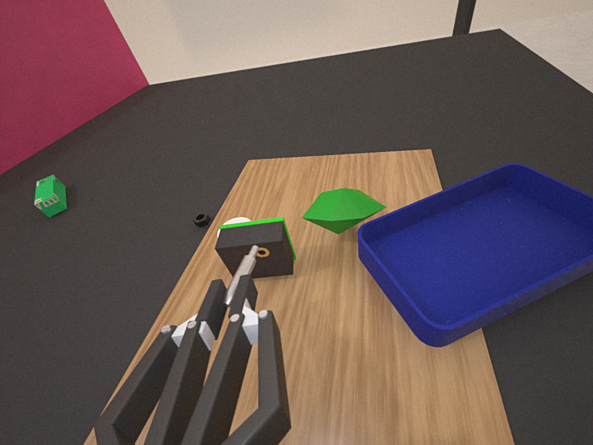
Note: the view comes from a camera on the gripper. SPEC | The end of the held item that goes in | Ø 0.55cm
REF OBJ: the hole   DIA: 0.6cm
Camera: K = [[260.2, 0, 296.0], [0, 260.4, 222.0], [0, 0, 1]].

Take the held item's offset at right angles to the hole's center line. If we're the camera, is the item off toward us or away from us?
toward us

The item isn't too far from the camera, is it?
No, it isn't.

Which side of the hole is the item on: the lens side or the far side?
the lens side

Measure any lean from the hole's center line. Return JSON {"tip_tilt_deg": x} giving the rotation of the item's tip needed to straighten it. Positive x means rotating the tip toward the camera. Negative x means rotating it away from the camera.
{"tip_tilt_deg": -8.4}

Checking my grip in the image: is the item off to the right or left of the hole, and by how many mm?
Left, 4.7 mm

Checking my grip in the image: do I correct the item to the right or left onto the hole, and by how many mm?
Right, 4.7 mm

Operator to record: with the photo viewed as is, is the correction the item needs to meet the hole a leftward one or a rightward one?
Rightward

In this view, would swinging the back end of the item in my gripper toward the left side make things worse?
Yes
